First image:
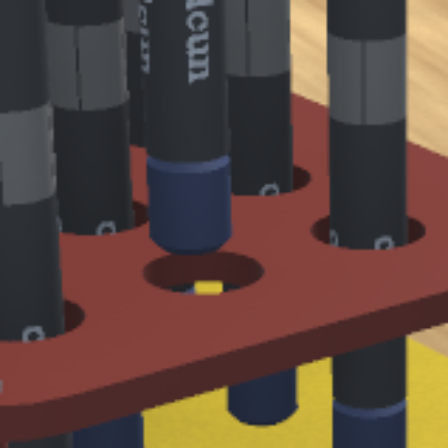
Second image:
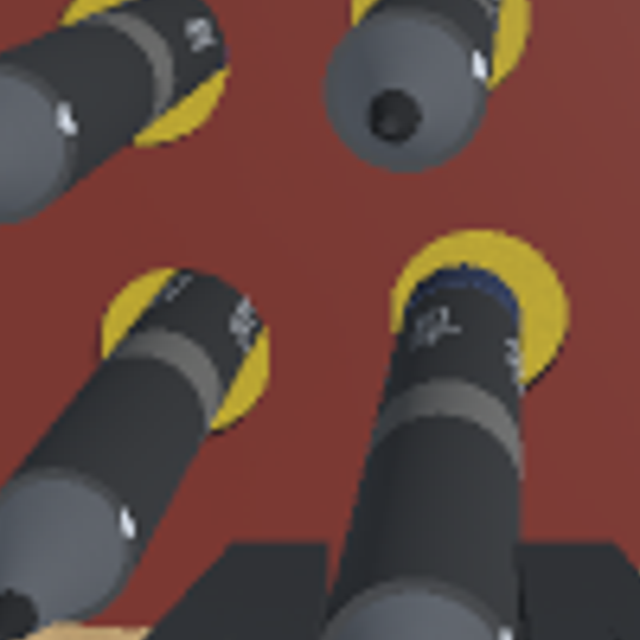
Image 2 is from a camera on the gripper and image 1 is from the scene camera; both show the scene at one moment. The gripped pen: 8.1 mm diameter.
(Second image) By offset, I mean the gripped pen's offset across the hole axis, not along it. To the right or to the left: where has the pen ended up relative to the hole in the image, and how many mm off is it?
To the left, 1.0 mm

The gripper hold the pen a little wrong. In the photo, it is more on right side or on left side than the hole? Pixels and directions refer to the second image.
Left side

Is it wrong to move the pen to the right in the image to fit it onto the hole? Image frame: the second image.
No
